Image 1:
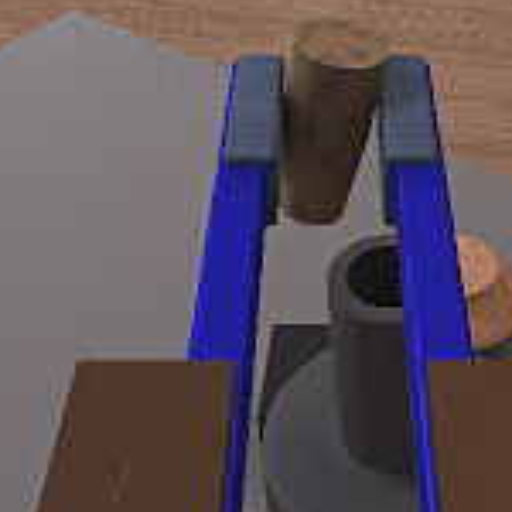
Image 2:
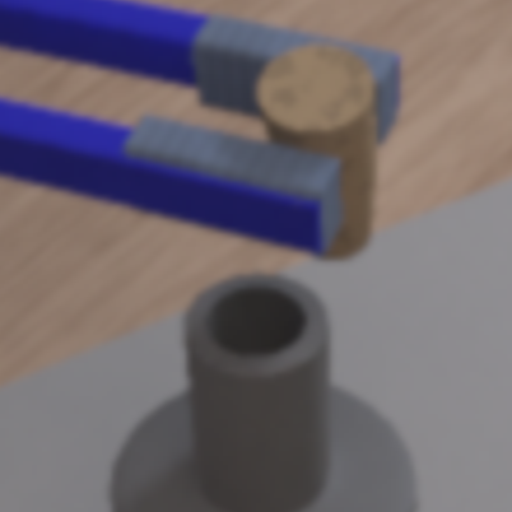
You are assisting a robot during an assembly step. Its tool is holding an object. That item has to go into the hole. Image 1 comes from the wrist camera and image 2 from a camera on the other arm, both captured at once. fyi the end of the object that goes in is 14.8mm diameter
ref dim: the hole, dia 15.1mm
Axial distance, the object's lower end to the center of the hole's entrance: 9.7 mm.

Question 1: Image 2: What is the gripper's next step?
Tilt the object's top 5° right and 11° farther from the camera, pivoting on its tip. Move the object 11.9 mm left and 9.0 mm closer to the camera. Then push it straight in.
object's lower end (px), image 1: (311, 203)
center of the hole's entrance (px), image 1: (389, 275)
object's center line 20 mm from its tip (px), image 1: (329, 107)
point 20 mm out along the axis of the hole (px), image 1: (385, 178)
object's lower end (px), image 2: (334, 230)
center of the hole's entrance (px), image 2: (256, 321)
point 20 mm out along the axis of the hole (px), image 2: (252, 219)
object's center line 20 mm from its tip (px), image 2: (323, 145)
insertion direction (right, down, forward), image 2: [0.02, 0.64, 0.77]
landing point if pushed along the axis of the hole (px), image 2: (334, 278)
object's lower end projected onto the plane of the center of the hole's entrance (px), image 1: (315, 248)
